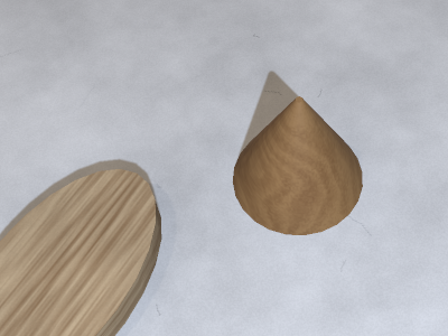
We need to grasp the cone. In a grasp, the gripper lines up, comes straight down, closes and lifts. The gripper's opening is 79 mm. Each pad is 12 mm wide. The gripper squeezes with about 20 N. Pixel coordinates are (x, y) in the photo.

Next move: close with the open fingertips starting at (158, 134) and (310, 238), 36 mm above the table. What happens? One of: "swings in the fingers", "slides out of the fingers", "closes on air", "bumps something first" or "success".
closes on air
